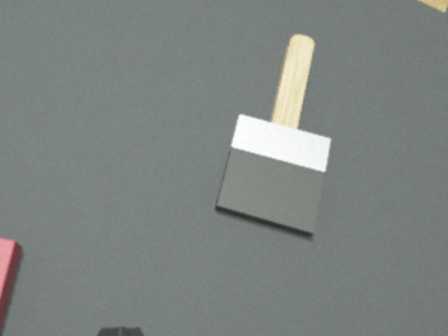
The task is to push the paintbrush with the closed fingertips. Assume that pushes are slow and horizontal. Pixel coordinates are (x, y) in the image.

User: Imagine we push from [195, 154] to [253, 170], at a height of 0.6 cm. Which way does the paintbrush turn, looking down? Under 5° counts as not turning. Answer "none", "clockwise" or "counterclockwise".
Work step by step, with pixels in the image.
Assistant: In the image, it goes mostly right.
The center of mass is at [279, 144].
The push's line passes below the center of mass.
Pushing right, below the center of mass, turns it counterclockwise.
Answer: counterclockwise
